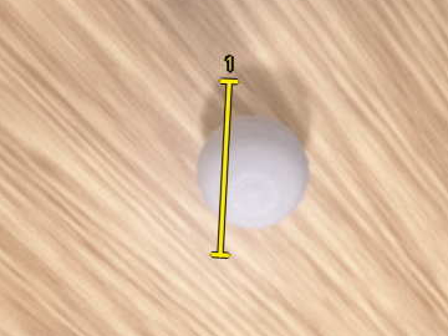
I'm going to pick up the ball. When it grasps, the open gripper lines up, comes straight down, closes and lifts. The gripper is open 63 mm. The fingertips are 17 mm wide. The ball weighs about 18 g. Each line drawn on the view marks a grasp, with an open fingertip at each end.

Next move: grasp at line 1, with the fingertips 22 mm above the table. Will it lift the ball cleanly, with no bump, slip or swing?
Yes
